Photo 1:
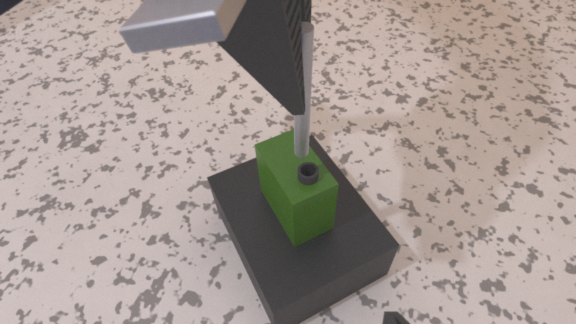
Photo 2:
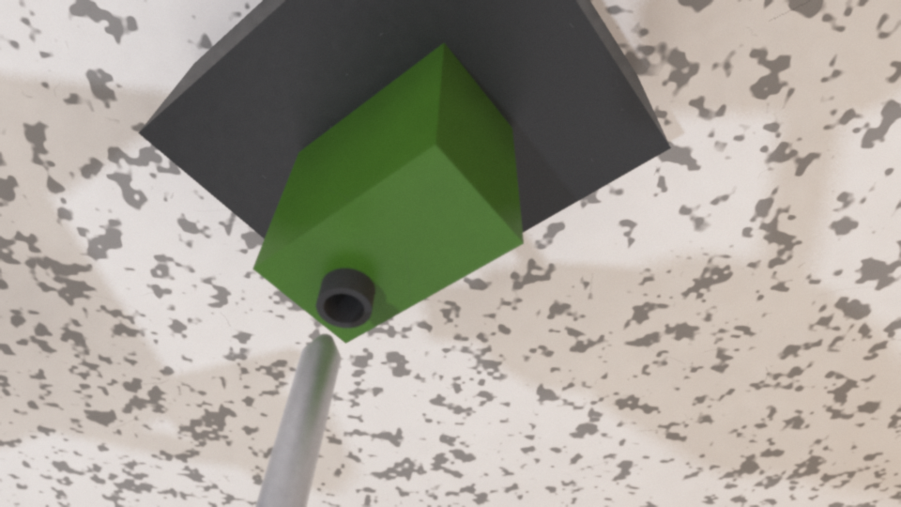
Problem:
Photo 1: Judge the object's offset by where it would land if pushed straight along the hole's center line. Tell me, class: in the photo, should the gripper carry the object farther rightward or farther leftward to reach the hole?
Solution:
It should carry it farther rightward.
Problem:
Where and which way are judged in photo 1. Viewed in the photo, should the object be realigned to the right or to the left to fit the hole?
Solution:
Right
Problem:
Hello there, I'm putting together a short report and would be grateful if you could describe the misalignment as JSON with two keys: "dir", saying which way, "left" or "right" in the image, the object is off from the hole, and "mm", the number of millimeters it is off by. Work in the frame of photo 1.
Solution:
{"dir": "left", "mm": 3.5}
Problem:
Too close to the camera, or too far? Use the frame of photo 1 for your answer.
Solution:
Too close.
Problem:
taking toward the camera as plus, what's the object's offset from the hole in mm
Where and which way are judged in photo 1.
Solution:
+0.7 mm
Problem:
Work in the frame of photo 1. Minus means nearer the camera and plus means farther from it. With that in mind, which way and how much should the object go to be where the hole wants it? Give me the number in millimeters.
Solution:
+0.7 mm
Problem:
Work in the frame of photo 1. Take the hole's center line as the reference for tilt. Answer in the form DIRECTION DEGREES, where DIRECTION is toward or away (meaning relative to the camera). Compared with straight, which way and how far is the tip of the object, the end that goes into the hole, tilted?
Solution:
away 2
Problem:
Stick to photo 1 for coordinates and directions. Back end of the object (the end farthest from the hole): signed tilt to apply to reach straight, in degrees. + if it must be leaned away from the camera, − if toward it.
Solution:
2°
